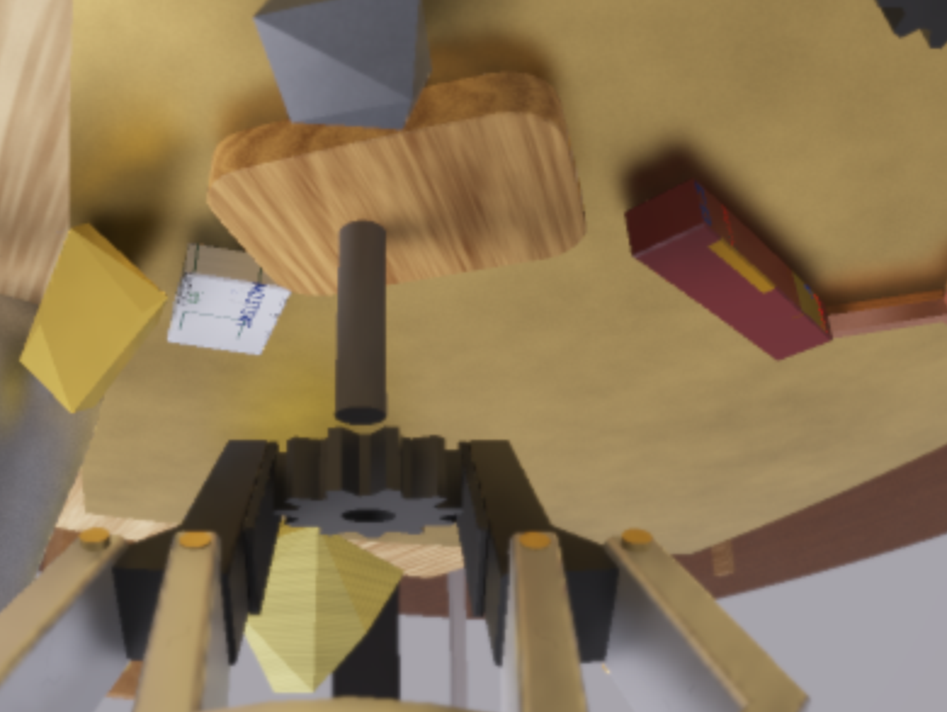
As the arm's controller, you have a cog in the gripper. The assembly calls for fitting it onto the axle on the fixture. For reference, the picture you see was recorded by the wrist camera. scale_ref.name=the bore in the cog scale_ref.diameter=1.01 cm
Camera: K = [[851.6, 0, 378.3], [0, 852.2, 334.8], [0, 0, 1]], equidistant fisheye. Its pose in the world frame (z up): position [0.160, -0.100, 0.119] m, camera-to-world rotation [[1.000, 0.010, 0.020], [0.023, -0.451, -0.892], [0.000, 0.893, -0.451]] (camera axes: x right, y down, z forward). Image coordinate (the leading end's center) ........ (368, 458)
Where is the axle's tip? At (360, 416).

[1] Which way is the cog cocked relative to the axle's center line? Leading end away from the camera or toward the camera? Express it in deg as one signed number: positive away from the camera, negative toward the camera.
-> 0
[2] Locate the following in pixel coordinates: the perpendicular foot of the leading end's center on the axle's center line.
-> (360, 456)
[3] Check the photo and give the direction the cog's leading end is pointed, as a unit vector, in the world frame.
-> [0.00, 0.00, -1.00]
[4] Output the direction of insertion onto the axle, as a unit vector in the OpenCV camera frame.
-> [0.00, -0.89, 0.45]
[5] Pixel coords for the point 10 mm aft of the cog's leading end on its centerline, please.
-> (368, 510)
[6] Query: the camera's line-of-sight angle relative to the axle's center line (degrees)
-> 69
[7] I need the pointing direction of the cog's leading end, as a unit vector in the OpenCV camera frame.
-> [0.00, -0.89, 0.45]
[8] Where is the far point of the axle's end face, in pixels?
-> (360, 425)
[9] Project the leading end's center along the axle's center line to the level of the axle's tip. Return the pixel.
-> (368, 418)
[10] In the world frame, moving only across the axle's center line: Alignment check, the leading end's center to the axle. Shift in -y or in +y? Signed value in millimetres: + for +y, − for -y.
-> 1
